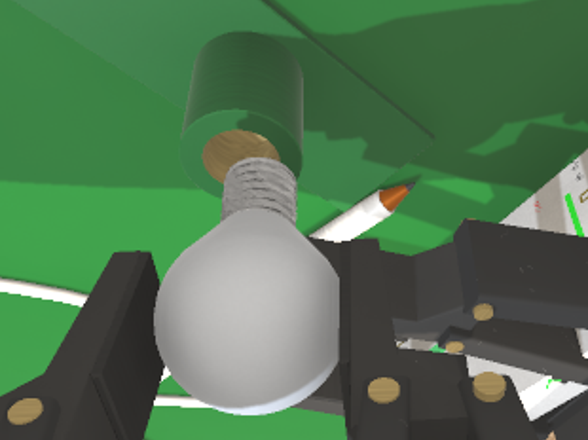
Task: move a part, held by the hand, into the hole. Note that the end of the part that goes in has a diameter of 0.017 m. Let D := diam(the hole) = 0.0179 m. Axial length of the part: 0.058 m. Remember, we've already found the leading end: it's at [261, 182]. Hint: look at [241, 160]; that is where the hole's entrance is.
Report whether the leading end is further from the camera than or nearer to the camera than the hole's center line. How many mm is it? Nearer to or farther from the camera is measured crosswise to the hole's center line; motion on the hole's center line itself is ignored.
Further, 1.2 mm
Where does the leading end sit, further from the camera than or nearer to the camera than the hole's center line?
Further
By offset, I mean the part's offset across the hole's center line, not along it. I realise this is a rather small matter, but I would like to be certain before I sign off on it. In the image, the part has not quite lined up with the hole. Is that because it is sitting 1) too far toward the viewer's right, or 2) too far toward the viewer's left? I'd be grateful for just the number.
1
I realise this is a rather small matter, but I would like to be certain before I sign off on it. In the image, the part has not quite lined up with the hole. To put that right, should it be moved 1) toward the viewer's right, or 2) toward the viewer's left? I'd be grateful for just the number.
2
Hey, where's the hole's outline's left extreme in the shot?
[202, 156]
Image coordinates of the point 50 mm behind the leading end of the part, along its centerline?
[250, 367]
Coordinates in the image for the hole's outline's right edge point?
[279, 164]
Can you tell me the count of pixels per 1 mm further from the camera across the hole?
3.2
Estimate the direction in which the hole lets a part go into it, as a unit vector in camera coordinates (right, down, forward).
[-0.07, -0.78, 0.62]
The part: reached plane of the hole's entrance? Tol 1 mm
No
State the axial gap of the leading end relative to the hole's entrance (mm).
5.4 mm
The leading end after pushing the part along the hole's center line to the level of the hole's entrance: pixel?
[262, 166]
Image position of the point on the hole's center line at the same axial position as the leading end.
[240, 176]
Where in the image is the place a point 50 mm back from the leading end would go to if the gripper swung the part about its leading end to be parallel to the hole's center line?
[249, 364]
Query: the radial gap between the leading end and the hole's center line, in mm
5.0 mm
